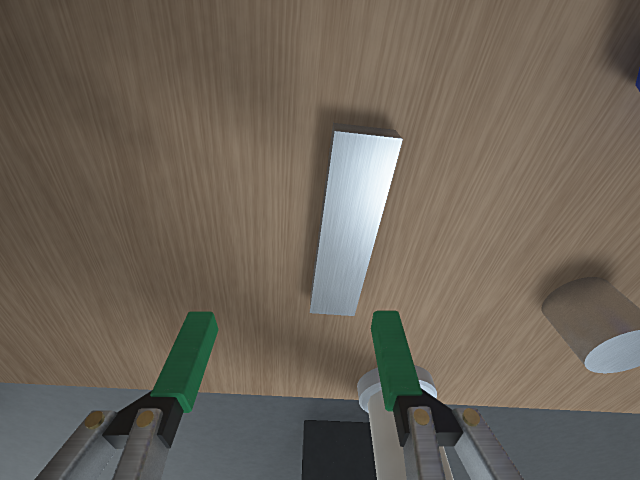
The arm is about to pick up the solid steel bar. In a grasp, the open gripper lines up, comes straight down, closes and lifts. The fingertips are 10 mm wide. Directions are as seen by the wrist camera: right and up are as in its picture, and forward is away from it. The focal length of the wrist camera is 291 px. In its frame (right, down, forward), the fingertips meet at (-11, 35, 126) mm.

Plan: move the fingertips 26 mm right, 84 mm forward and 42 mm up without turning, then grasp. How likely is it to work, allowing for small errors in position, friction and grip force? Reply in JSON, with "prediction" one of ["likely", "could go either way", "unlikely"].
{"prediction": "likely"}

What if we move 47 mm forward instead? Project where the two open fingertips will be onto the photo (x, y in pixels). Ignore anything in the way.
(244, 298) and (357, 298)

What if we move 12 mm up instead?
(216, 293) and (371, 292)
